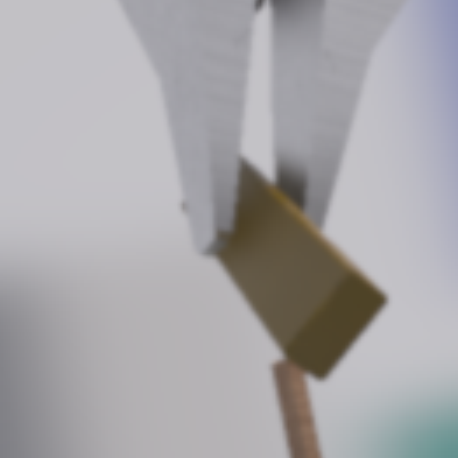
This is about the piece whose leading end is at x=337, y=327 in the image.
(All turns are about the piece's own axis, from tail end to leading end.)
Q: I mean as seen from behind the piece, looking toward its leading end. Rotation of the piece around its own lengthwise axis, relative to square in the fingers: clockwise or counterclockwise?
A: counterclockwise
